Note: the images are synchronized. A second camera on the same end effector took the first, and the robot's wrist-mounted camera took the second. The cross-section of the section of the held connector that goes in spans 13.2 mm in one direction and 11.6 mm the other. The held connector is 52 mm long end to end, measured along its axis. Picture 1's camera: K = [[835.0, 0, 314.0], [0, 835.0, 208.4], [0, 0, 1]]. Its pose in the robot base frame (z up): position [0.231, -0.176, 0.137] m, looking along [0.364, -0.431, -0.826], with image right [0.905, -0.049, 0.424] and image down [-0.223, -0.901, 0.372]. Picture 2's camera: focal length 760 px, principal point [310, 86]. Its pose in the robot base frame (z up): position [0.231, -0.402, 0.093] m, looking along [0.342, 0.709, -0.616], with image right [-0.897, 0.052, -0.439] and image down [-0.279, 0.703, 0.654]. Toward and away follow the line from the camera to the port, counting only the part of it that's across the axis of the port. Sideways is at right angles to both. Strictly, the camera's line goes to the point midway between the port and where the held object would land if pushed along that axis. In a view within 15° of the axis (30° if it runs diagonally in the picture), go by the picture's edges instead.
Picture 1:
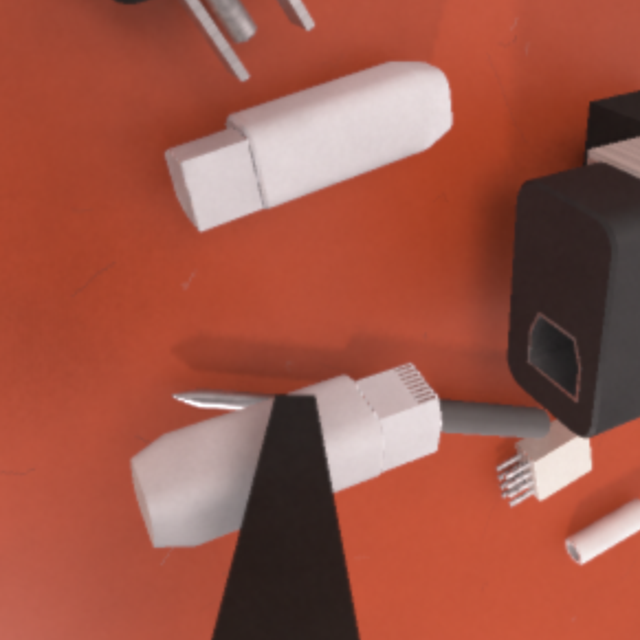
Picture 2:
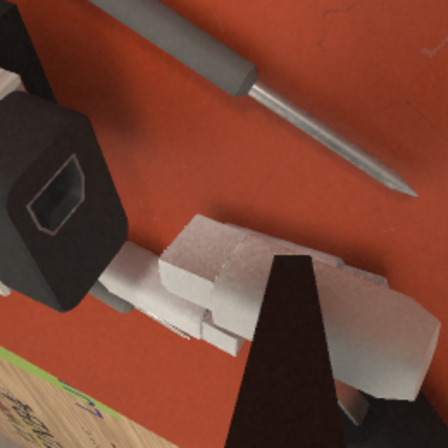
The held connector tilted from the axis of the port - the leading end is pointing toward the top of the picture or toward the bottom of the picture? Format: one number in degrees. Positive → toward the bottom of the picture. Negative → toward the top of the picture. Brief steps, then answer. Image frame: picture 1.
Leading end at [422, 402]
50 mm back along its center line: [152, 499]
If it were straight, that would be at [152, 499]
The difference has a component of 0.0 px toward the top of the picture
At about 6.52 px/mm, that's 0.0 / 6.52 = 0.0 mm
Its tail end leans asin(0.0 / 50) = 0° that way
Answer: 0
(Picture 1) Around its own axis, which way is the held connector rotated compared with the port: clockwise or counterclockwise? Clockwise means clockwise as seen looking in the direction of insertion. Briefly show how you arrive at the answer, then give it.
Across its leading end, its midline runs from [403, 377] to [441, 428]
Matched to the port, that would run from [403, 382] to [442, 423]
So it's rolled about 11° clockwise
Answer: Clockwise
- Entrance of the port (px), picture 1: [554, 353]
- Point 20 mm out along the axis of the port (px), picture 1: [468, 384]
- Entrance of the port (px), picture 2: [60, 198]
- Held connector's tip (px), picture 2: [179, 255]
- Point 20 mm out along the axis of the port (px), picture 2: [137, 230]
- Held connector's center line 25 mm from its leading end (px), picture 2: [291, 303]
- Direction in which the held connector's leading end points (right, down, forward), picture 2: [-0.90, -0.28, 0.34]
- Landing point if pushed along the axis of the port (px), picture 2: [57, 203]
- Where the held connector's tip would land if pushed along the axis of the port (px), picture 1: [557, 353]
